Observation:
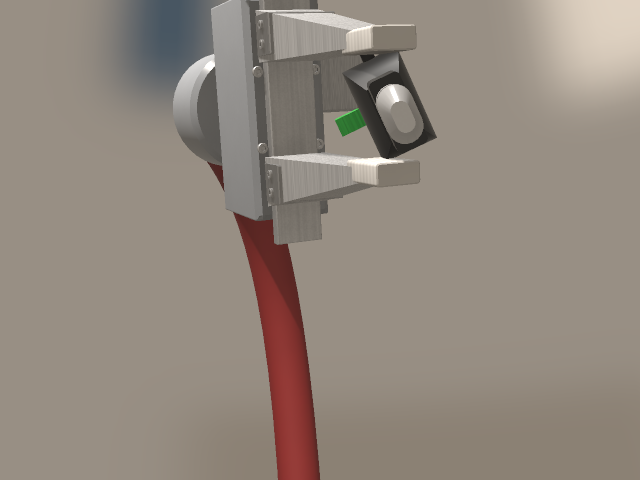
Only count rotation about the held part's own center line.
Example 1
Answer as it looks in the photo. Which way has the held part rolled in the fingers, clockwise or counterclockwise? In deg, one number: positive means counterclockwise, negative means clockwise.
23
